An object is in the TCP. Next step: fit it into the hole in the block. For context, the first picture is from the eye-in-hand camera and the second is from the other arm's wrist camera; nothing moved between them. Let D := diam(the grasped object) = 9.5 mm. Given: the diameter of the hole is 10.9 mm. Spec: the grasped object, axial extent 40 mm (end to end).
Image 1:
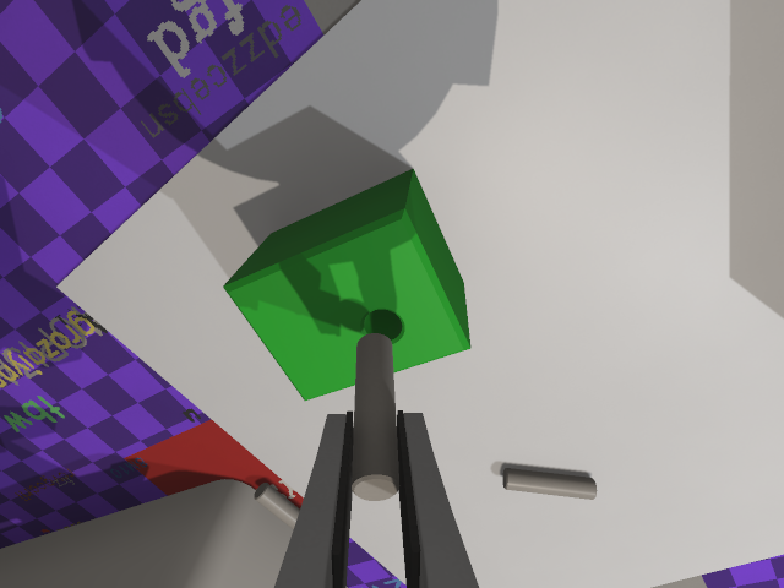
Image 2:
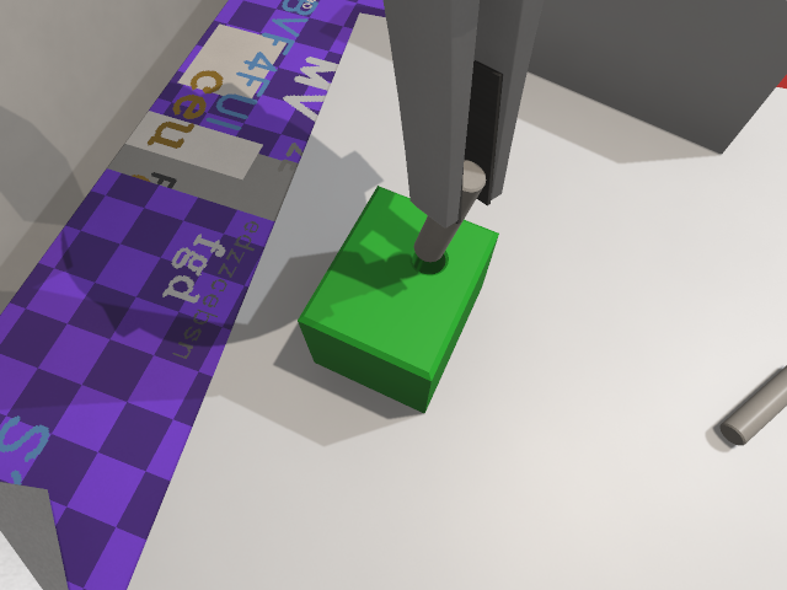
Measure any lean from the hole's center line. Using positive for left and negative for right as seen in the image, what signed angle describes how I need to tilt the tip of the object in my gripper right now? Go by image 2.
-11°
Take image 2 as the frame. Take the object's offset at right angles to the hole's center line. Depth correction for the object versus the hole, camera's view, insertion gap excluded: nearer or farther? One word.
farther
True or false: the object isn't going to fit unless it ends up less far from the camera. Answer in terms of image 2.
False
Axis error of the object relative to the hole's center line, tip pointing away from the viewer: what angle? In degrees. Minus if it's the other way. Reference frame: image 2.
1
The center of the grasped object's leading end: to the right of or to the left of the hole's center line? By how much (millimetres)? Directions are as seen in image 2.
left, 0.6 mm
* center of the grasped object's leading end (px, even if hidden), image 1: [374, 344]
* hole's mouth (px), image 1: [382, 327]
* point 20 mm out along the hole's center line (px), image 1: [373, 372]
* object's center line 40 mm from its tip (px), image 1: [375, 488]
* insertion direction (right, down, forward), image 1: [0.09, -0.49, 0.87]
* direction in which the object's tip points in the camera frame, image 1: [-0.04, -0.61, 0.79]
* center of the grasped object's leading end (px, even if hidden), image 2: [428, 249]
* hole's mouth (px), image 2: [429, 258]
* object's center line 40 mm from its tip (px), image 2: [468, 175]
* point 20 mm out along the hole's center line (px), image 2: [433, 225]
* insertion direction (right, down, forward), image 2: [-0.01, 0.43, 0.90]
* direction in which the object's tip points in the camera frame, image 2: [-0.20, 0.39, 0.90]
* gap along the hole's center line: 8.0 mm
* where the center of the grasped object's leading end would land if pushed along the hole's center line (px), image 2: [427, 261]
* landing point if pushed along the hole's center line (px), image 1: [378, 328]
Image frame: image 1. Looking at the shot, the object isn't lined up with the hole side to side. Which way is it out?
Left
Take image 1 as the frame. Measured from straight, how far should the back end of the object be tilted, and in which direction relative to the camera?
7°, toward the camera
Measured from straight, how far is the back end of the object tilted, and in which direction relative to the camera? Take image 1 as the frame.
7°, away from the camera
